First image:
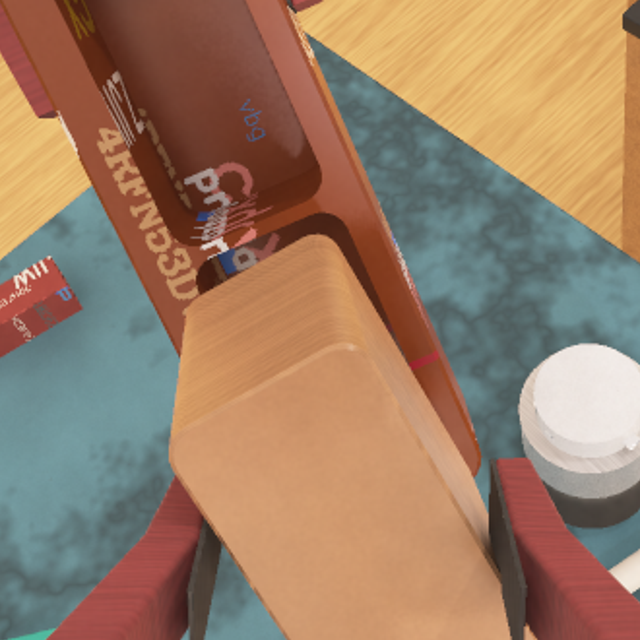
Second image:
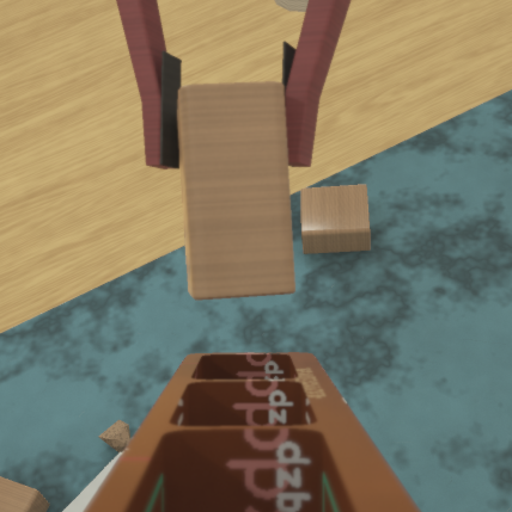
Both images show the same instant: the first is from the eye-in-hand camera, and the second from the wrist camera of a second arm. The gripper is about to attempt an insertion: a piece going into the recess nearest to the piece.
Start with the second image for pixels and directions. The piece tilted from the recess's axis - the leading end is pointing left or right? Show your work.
Leading end at (237, 293)
50 mm back along its center line: (225, 118)
If it were straight, that would be at (235, 118)
The difference has a component of 9.5 px left
At about 3.51 px/mm, that's 9.5 / 3.51 = 2.7 mm
Its rear end leans asin(2.7 / 50) = 3° that way, so its leading end points right
So: Right

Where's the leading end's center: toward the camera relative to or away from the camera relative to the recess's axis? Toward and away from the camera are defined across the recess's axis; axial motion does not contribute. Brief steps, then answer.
The second image: leading end at (237, 293), recess at (245, 365)
The first image: leading end at (333, 401), recess at (324, 369)
Let g be the gap along the axis, d the offset away from the second image's camera, and s the offset to the right in the second image
s ≈ -2.2 mm
In the second image it looks 21.0 mm out along the axis: 0.99 g + 0.13 d = 21.0
In the first image it looks 5.2 mm out along the axis: 0.36 g + 0.86 d + 0.35 s = 5.2
Solving: g = 21.5 mm, d = -2.1 mm
So: Toward

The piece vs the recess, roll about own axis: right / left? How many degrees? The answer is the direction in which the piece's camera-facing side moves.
Right, 6°

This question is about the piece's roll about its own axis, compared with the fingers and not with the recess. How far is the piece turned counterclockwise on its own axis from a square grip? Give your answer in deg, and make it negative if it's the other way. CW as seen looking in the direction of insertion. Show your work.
Across its leading end, its midline runs from (192, 296) to (281, 290)
Square in the fingers, that would run from (197, 295) to (278, 291)
So it's rolled about 29° counterclockwise
So: 29

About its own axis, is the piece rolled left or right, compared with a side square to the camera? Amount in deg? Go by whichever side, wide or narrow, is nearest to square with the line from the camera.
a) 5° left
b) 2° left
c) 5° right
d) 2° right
c
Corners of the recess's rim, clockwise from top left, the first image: (186, 267), (336, 203), (454, 465), (312, 524)
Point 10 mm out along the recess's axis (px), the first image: (325, 391)
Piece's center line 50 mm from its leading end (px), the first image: (362, 546)
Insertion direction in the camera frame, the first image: [-0.07, -0.27, 0.96]
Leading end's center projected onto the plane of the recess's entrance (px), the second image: (237, 366)
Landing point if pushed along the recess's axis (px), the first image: (330, 354)

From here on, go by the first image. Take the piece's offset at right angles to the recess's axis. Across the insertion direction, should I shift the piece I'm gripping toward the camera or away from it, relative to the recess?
I should shift it away from the camera.

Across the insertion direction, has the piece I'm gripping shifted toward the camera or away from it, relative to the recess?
It has shifted toward the camera.
